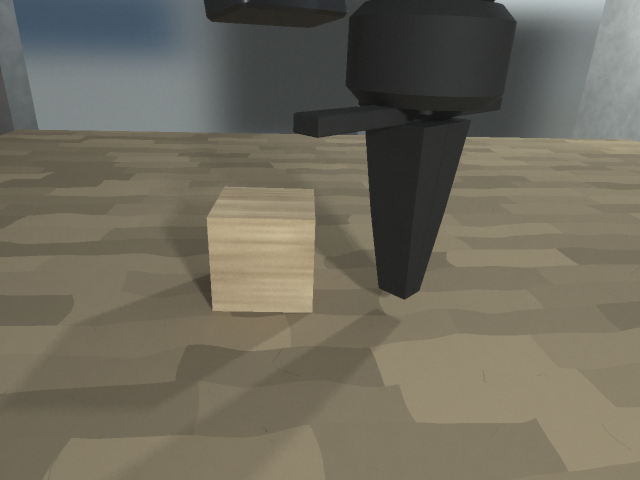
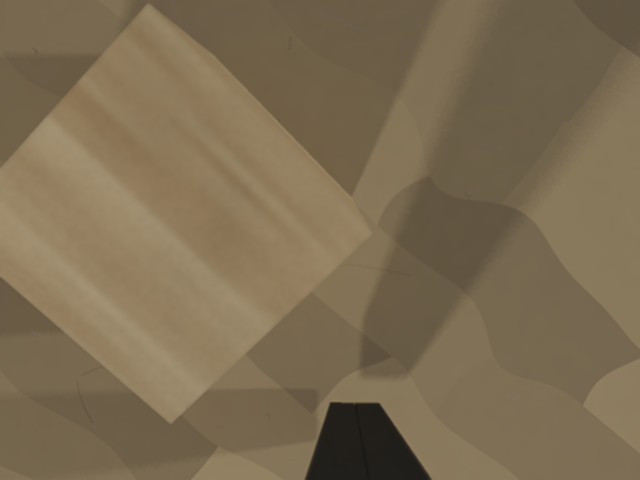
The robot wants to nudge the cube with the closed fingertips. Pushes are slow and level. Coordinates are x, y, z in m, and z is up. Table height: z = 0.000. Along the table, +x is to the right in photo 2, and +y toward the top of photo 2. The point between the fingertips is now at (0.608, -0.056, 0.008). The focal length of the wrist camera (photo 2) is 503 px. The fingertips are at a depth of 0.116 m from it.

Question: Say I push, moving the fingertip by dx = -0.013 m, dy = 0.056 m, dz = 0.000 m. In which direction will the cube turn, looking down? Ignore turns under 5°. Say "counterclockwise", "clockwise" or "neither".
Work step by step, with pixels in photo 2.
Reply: The push goes from (353, 427) to (295, 181).
In photo 2, it goes mostly up.
The center of mass is at (195, 209). Projected to the push's height, it's at (210, 200).
The push's line passes right of the center of mass.
Pushing up, right of the center of mass, turns it counterclockwise.
Answer: counterclockwise
